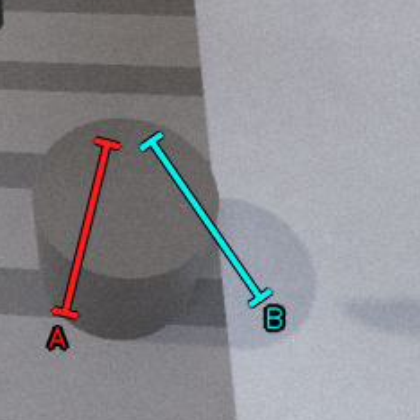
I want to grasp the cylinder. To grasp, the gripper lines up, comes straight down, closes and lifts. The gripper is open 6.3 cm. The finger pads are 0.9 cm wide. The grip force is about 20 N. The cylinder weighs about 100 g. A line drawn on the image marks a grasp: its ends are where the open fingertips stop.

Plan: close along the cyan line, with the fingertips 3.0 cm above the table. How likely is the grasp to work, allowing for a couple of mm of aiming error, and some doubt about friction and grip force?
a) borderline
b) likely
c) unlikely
c
